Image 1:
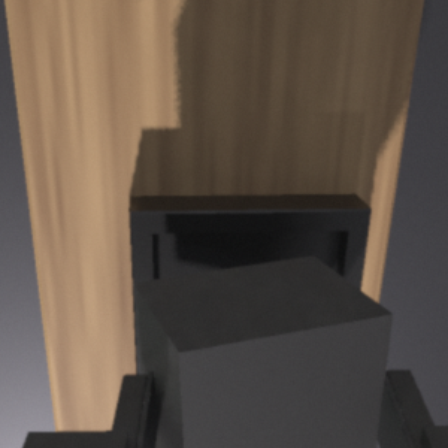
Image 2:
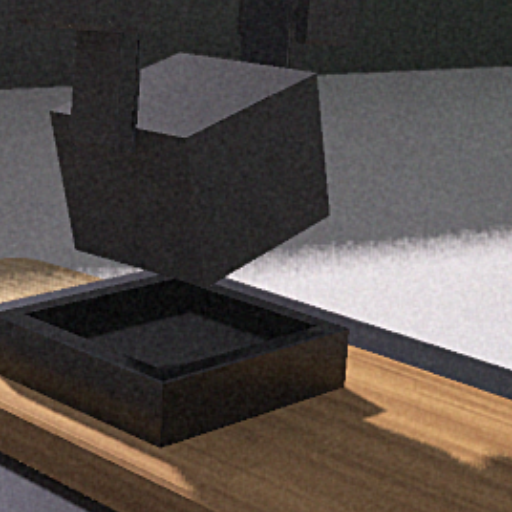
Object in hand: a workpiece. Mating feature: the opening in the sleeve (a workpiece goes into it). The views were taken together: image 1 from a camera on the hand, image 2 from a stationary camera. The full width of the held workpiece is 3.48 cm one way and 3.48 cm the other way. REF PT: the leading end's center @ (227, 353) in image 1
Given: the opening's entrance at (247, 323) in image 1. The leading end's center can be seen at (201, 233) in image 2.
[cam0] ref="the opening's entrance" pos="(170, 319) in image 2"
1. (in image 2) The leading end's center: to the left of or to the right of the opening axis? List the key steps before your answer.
Leading end at (201, 233), opening at (170, 319)
Gap along the axis ≈ 16.6 mm
Pushed straight in, it lands at (198, 315)
Its miss has a component of 28.3 px to the right
Scale that way ≈ 5.14 px/mm
Offset = 28.3 / 5.14 = 5.5 mm
So: right

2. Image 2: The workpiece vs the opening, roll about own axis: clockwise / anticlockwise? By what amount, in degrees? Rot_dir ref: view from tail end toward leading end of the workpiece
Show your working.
Across its leading end, its midline runs from (138, 268) to (261, 200)
Matched to the opening, that would run from (135, 267) to (264, 200)
So it's rolled about 2° anticlockwise
So: anticlockwise, 2°

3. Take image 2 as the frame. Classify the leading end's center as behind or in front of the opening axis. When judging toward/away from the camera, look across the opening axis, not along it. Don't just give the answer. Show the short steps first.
Image 2: leading end at (201, 233), opening at (170, 319)
Image 1: leading end at (227, 353), opening at (247, 323)
Let g be the gap along the axis, d the offset away from image 2's camera, and s the offset to the right in image 2
s ≈ 5.5 mm
In image 2 it looks 16.8 mm out along the axis: 0.95 g + 0.31 d = 16.8
In image 1 it looks -5.6 mm across the axis (right is positive): -0.9 d - 0.44 s = -5.6
Solving: g = 16.5 mm, d = 3.5 mm
So: behind

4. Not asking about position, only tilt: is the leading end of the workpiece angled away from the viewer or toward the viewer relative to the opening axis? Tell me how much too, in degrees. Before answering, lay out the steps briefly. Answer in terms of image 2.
If it were straight, the workpiece would be seen about 75° from end-on
It's seen about 67° from end-on
Its tail end leans 75 - 67 = 8° toward the viewer, so its leading end points away from the viewer
So: away, 8°

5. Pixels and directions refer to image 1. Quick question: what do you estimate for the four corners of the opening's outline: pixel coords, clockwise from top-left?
(151, 233), (349, 230), (328, 400), (156, 406)

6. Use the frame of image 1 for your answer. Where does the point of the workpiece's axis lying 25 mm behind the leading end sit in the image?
(279, 419)

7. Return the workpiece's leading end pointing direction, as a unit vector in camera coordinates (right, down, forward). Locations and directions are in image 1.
[-0.32, -0.49, 0.81]

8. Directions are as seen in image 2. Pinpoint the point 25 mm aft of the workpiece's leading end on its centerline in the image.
(184, 108)

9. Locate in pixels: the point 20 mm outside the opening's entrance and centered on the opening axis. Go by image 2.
(173, 219)

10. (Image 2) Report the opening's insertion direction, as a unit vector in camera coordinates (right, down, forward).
[-0.03, 0.93, 0.36]

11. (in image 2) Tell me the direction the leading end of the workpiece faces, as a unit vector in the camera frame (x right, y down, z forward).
[0.14, 0.86, 0.49]

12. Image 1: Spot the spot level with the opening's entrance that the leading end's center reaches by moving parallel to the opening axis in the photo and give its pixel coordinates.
(218, 319)
